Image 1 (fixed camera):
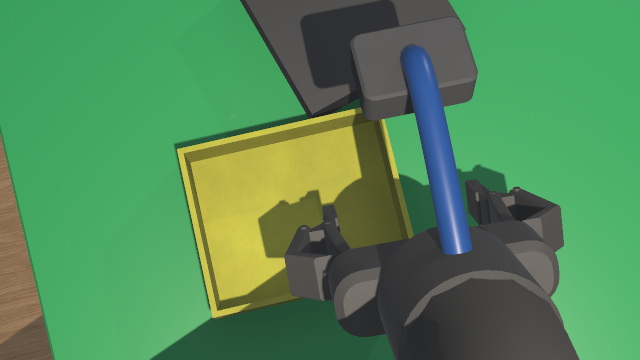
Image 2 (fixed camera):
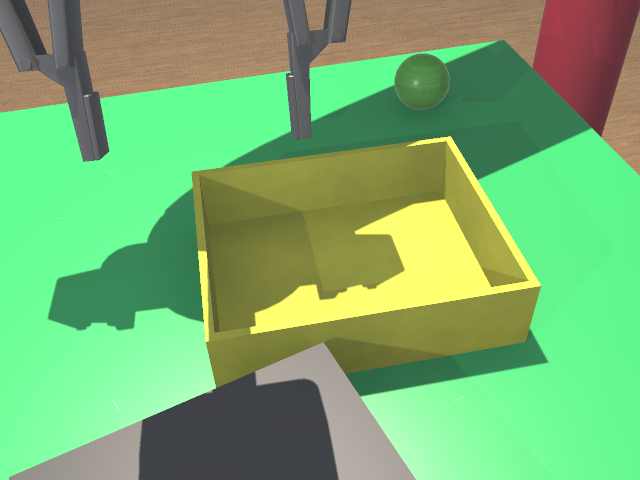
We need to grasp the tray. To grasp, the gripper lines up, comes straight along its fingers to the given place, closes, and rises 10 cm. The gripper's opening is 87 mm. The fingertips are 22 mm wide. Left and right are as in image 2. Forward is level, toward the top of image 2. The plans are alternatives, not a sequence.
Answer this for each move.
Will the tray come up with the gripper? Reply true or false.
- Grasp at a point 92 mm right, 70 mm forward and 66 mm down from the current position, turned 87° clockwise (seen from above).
true
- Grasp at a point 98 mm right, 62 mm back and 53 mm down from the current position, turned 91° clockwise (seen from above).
true
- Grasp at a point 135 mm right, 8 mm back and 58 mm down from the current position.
true
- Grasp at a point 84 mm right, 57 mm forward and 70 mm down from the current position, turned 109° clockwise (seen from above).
true
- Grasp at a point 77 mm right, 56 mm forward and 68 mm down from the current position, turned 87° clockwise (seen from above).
true
